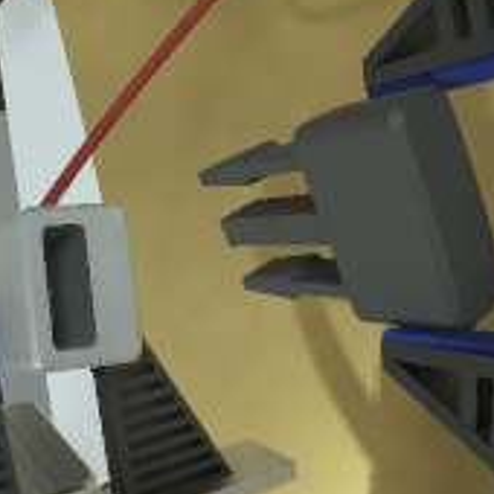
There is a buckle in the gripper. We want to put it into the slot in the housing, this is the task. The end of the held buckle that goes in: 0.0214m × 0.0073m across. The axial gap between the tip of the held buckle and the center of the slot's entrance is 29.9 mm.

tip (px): (240, 222)
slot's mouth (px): (69, 286)
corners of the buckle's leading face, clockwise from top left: (197, 173), (234, 154), (280, 269), (246, 291)
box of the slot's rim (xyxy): [40, 223, 98, 352]
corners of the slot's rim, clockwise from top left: (40, 225), (84, 223), (98, 346), (53, 352)
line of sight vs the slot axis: 19.0°
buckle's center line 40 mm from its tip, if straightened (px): (439, 158)
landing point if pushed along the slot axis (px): (155, 249)
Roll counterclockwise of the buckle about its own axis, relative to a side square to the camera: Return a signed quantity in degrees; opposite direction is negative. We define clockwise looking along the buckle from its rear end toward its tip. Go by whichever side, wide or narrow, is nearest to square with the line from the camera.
22.2
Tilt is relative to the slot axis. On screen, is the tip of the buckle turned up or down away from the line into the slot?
up
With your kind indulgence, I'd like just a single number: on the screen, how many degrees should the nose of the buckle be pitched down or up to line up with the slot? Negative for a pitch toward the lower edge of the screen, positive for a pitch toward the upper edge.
-7.6°
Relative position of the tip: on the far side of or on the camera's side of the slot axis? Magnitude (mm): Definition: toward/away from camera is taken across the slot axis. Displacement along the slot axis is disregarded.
far side, 18.6 mm
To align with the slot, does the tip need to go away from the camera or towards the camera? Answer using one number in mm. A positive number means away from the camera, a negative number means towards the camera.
-18.6
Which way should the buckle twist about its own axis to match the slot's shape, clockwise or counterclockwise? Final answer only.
clockwise
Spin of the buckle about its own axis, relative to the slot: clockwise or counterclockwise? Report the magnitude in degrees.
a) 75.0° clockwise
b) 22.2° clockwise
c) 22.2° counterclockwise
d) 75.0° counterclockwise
c
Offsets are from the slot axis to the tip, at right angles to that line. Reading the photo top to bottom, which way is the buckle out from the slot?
Toward the top
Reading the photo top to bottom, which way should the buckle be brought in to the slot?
Toward the bottom
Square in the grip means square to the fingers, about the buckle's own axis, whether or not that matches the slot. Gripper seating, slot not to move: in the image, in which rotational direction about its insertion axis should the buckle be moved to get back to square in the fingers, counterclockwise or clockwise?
Clockwise
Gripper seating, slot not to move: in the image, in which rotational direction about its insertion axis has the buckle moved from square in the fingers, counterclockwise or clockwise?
Counterclockwise
